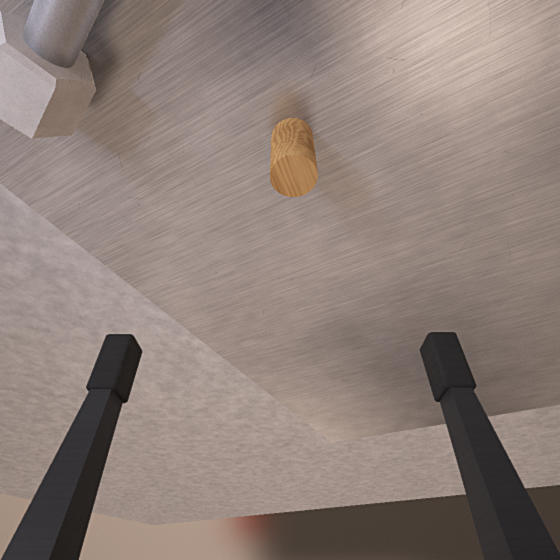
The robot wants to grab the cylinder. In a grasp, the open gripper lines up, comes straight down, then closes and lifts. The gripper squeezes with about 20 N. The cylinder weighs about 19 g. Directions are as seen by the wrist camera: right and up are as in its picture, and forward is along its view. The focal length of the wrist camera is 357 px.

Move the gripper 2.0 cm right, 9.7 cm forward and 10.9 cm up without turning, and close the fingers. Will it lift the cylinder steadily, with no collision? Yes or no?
Yes

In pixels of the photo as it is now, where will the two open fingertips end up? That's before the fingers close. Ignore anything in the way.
(230, 148) and (394, 146)

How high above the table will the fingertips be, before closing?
2.0 cm

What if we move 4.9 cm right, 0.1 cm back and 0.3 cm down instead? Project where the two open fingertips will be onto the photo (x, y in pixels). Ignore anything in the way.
(270, 351) and (558, 350)

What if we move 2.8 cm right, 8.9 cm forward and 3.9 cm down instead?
(240, 380) and (411, 379)

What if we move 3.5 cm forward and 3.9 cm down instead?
(167, 411) and (393, 411)

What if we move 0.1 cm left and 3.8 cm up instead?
(135, 242) and (419, 239)

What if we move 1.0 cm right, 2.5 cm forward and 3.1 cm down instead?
(182, 403) and (422, 402)

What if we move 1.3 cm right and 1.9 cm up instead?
(172, 293) and (457, 291)

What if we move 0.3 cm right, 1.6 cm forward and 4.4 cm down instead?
(161, 441) and (414, 440)
